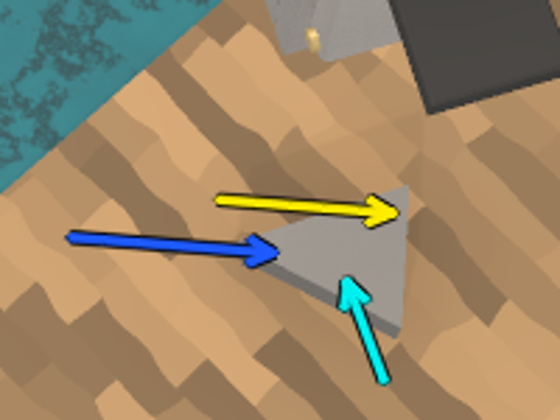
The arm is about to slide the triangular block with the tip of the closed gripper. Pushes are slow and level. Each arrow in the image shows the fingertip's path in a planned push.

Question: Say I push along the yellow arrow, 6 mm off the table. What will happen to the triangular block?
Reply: It slides, and turns clockwise by about 10° (seen from above).
